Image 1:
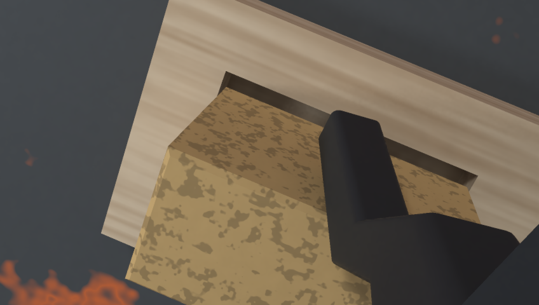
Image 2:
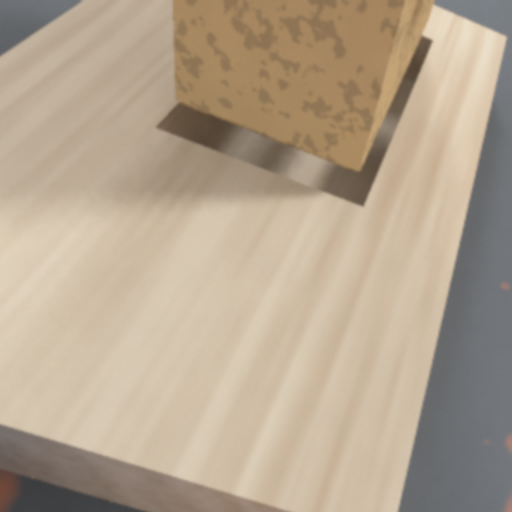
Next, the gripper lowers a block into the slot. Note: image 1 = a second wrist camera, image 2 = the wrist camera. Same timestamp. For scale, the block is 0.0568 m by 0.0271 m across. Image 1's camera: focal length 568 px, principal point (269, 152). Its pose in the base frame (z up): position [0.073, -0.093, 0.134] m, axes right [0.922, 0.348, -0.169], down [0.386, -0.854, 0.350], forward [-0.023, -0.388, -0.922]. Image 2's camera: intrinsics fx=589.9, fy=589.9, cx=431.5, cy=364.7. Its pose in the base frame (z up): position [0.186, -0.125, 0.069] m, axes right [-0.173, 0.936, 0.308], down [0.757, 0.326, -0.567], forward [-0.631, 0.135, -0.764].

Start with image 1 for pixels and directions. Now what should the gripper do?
It's lined up and straight, so push it straight in.
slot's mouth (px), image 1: (324, 181)
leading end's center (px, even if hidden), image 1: (322, 186)
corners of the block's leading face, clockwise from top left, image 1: (230, 91), (459, 187), (409, 275), (196, 185)
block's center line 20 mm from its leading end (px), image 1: (314, 227)
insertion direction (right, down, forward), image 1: [0.17, -0.35, 0.92]
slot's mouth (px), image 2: (322, 75)
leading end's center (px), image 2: (325, 57)
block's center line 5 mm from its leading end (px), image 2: (330, 29)
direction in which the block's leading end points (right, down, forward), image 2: [-0.31, 0.57, 0.76]
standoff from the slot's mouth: 3.1 mm
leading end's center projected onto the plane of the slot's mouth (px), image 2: (322, 74)
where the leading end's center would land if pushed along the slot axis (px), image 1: (323, 181)
